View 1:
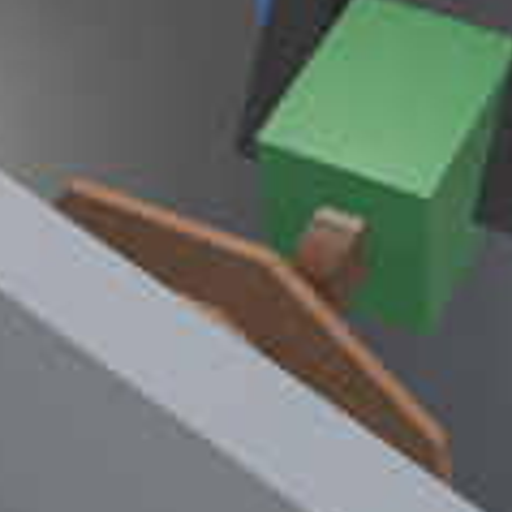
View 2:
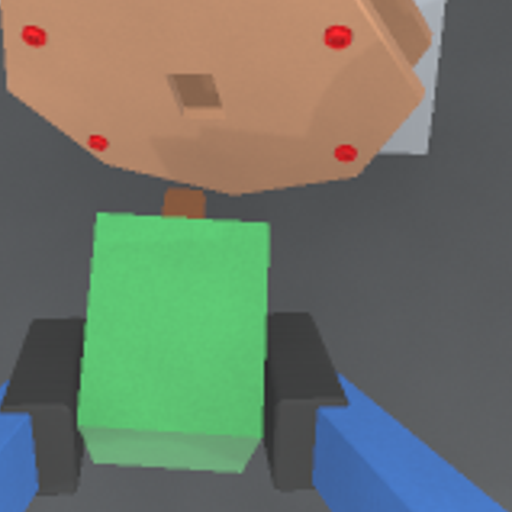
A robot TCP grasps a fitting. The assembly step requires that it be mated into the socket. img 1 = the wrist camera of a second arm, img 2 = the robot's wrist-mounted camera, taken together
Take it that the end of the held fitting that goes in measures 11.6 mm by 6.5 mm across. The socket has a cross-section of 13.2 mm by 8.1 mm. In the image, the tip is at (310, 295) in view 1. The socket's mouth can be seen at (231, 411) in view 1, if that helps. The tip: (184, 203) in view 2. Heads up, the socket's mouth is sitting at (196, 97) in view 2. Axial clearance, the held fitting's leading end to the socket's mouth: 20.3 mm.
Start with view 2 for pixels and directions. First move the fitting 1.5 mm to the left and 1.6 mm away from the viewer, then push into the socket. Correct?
No. Swing the fitting's back end 6.7 deg to the left and 3.2 deg away from the viewer, pivoting on its tip. Roll it 14.0 deg anticlockwise, as seen from its back end. Then make that move, and slide it straight in.
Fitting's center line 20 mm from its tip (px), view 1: (375, 190)
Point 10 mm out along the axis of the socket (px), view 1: (276, 359)
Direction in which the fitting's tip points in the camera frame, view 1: [-0.51, 0.75, -0.43]
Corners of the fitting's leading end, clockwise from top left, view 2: (168, 187), (201, 189), (199, 217), (168, 215)
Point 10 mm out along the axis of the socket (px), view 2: (186, 149)
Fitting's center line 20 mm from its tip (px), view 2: (177, 317)
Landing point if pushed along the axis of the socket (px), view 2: (206, 93)
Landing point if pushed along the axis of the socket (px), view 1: (220, 398)
